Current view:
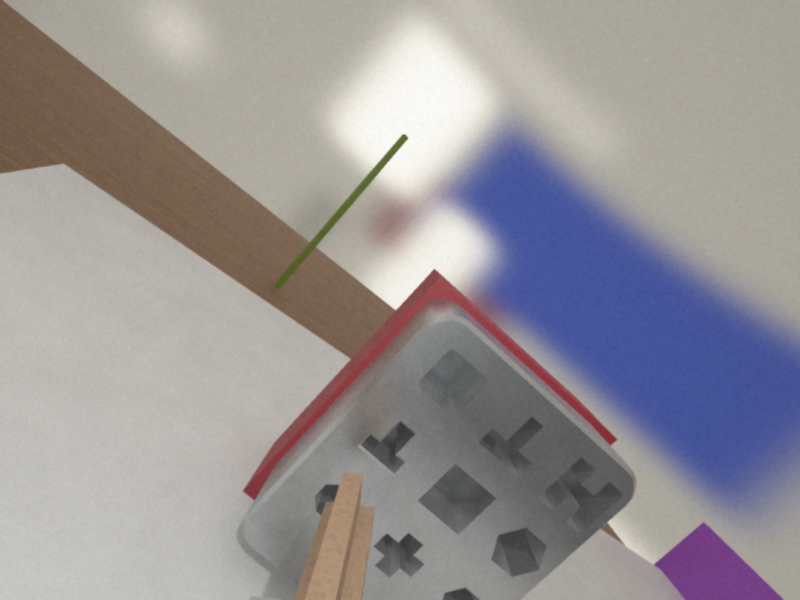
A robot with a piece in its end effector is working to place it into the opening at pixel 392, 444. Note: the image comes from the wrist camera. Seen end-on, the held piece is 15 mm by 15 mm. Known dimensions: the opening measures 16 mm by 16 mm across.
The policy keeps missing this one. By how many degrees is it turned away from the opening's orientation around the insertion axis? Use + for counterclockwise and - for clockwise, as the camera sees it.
36°
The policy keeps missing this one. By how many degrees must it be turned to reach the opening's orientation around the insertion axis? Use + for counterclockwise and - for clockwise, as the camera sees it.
-36°
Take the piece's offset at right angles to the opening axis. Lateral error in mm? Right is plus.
-10.5 mm
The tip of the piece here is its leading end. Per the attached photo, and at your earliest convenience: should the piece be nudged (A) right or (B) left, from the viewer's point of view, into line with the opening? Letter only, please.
A
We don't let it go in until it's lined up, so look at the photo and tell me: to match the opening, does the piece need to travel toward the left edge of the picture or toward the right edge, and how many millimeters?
Toward the right edge, 10.5 mm
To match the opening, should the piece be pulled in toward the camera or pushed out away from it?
Pulled in
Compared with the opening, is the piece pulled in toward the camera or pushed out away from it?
Pushed out
